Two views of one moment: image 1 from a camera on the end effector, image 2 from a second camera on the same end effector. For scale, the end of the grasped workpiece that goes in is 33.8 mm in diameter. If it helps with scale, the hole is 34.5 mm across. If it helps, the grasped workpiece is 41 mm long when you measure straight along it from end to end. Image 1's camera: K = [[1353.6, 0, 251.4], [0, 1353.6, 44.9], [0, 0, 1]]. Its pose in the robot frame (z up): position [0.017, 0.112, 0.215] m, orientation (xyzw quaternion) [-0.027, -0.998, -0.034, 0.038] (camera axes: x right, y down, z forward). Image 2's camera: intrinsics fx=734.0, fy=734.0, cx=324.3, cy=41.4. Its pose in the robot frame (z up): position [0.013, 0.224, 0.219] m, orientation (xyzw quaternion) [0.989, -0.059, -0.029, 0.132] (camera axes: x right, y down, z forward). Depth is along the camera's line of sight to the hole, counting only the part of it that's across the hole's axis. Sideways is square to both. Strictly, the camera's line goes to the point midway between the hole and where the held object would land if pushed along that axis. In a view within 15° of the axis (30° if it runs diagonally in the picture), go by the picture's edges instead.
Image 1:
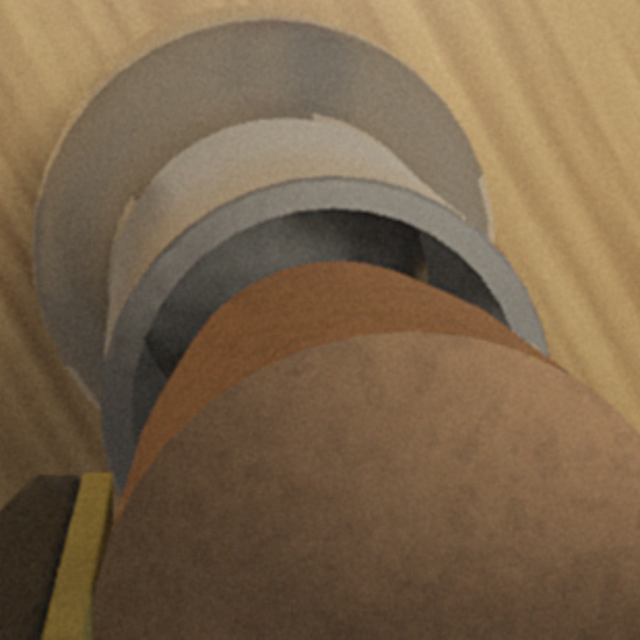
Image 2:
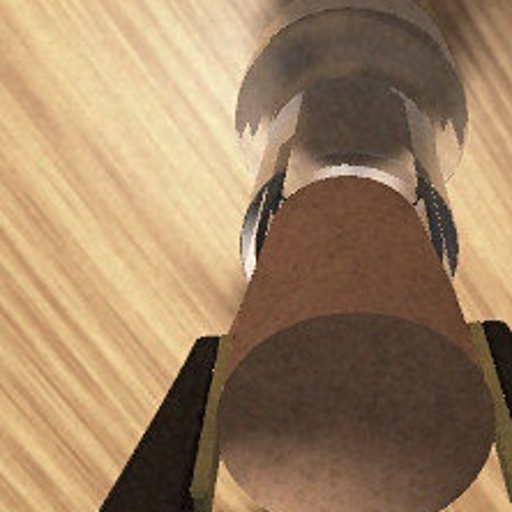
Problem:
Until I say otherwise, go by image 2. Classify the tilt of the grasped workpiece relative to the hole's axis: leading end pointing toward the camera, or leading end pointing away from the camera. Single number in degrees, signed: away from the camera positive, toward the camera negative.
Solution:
-2.3

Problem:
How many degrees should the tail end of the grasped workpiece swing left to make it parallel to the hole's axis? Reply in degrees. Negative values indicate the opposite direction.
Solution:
2.4

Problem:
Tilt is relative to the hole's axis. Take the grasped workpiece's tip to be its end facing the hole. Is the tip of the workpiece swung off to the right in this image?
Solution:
No.

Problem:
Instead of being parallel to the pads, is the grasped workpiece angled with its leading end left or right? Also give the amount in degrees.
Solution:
0.0°

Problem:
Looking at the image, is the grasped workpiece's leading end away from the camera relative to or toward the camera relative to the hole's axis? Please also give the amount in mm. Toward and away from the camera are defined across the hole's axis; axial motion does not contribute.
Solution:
toward, 2 mm

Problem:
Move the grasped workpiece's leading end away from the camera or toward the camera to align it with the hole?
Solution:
away

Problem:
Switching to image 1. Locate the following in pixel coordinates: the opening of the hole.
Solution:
[330, 403]

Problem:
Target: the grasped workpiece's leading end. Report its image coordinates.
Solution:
[334, 426]

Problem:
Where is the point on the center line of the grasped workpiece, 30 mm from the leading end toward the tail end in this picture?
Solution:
[380, 567]

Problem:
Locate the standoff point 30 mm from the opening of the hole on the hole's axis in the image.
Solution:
[391, 554]

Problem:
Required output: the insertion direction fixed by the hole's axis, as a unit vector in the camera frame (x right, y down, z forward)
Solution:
[-0.08, -0.07, 0.99]

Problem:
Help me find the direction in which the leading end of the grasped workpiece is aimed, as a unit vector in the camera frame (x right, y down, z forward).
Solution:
[-0.04, -0.02, 1.00]

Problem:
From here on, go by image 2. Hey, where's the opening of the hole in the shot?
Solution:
[348, 252]

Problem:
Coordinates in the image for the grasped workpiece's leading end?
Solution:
[346, 246]

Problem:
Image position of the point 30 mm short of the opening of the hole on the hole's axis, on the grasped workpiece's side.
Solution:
[346, 365]

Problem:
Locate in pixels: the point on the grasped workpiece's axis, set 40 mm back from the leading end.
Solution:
[355, 423]

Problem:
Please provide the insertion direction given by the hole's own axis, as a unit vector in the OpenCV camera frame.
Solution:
[0.04, -0.26, 0.96]

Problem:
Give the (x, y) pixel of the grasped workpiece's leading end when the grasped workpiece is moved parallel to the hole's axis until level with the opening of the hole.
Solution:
[346, 243]

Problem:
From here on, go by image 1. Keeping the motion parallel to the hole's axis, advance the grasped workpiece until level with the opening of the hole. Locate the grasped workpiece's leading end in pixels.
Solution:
[333, 422]
